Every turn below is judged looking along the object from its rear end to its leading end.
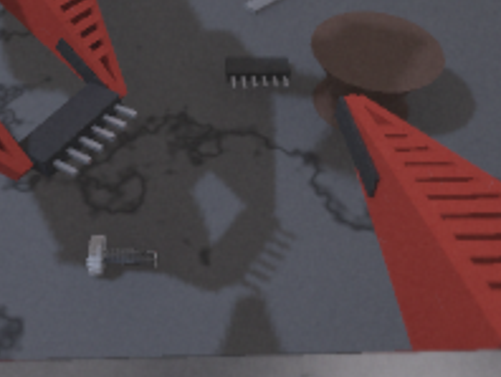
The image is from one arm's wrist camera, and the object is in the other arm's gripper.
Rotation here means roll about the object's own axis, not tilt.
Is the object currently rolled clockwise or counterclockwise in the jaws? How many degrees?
Clockwise, 4°
